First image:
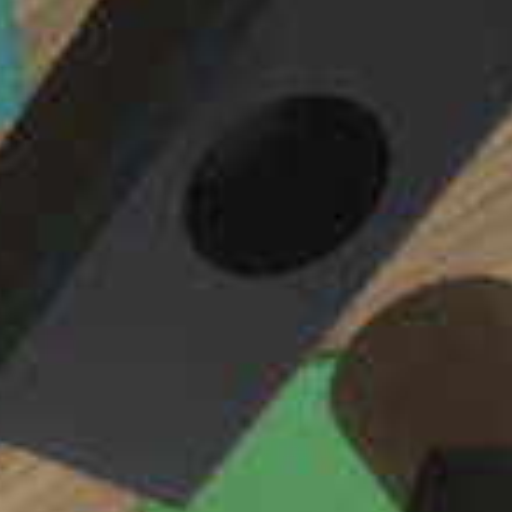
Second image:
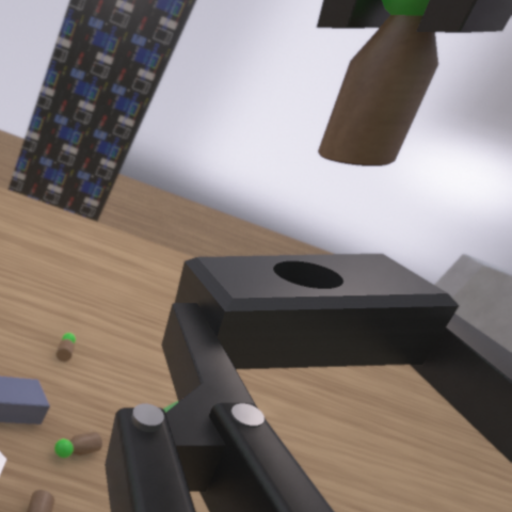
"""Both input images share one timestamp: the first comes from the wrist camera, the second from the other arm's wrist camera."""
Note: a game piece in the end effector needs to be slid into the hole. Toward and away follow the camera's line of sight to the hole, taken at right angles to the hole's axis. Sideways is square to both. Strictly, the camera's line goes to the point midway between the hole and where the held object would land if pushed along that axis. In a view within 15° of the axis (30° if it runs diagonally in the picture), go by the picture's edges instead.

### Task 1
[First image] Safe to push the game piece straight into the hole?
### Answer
Yes. It's lined up and straight, so slide it straight in.
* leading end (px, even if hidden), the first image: [435, 365]
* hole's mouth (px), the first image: [285, 188]
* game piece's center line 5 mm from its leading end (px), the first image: [473, 410]
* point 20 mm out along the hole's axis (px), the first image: [412, 338]
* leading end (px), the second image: [354, 158]
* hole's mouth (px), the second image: [307, 274]
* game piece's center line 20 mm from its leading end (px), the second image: [407, 24]
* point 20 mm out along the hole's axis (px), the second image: [347, 175]
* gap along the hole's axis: 23.1 mm
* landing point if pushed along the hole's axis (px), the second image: [307, 274]
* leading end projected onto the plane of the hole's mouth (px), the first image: [285, 188]
